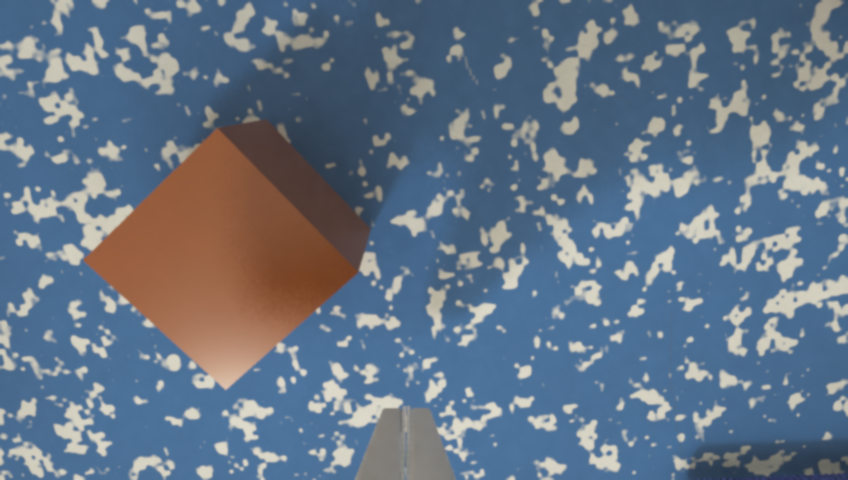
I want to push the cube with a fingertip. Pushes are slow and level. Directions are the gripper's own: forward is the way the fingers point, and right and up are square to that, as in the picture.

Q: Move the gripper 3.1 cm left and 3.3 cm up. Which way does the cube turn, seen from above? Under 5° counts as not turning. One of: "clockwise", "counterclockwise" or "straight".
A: straight

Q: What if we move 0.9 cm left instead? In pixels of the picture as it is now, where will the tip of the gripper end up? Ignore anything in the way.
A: (372, 421)

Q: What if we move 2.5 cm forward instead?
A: (406, 374)

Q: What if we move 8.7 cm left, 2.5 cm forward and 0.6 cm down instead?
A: (110, 390)

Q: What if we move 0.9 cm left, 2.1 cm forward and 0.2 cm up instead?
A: (374, 374)
